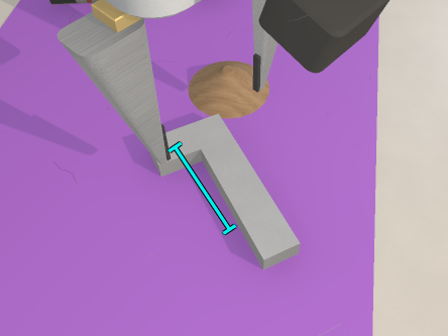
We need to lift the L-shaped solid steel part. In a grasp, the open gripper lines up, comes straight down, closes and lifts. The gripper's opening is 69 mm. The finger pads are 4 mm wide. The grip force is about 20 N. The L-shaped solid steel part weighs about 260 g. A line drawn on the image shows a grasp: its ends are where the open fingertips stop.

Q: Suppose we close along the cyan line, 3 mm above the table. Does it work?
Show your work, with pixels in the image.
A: Open fingertips: [175, 147] and [229, 229]
Way in: a finger hits the L-shaped solid steel part at [174, 136].
Answer: No
